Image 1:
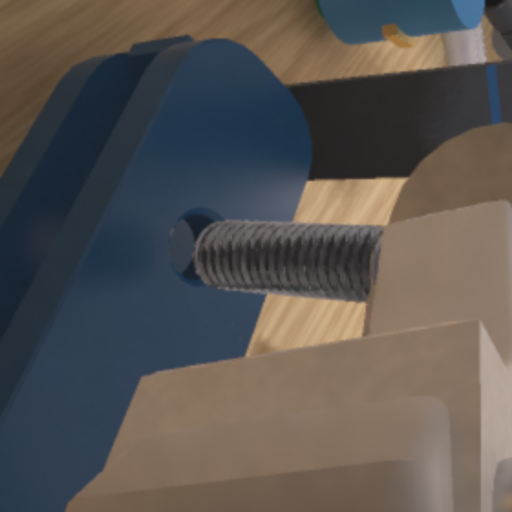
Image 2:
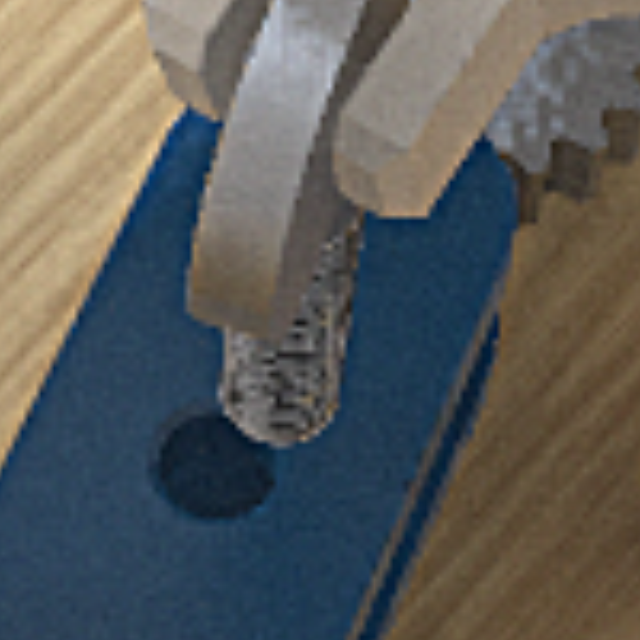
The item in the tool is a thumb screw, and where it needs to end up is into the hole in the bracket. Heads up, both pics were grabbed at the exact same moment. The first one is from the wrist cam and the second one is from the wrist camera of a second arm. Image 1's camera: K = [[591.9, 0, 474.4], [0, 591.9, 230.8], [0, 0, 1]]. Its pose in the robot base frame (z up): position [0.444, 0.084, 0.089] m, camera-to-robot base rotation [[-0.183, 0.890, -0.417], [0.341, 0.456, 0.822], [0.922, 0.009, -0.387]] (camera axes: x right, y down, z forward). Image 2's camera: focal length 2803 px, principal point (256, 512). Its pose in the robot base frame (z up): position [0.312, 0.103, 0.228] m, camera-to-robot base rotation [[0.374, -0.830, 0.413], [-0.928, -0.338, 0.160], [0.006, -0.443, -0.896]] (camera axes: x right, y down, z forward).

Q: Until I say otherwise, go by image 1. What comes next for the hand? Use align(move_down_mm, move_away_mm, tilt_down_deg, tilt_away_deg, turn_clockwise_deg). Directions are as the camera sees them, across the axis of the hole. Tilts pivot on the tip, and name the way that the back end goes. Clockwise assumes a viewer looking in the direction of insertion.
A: align(-1.0, 5.2, -1, 2, 0)
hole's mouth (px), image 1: (202, 246)
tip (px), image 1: (220, 254)
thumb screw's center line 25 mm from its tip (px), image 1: (364, 263)
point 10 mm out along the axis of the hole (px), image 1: (251, 248)
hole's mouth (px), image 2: (218, 460)
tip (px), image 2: (279, 396)
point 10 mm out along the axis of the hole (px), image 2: (217, 405)
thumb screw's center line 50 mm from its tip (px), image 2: (318, 27)
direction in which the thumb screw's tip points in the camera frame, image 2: [-0.05, 0.47, 0.88]
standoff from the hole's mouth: 9.2 mm
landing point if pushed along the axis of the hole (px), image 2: (278, 447)
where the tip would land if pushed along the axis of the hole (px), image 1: (173, 252)
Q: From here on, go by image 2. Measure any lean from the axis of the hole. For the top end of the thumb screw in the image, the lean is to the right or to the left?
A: right
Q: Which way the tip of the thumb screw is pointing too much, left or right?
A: It points too much to the left.
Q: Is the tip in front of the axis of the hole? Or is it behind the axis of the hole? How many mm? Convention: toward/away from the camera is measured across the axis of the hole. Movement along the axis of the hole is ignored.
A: behind, 1.3 mm
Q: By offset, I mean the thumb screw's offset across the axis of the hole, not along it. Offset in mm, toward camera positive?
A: -1.3 mm
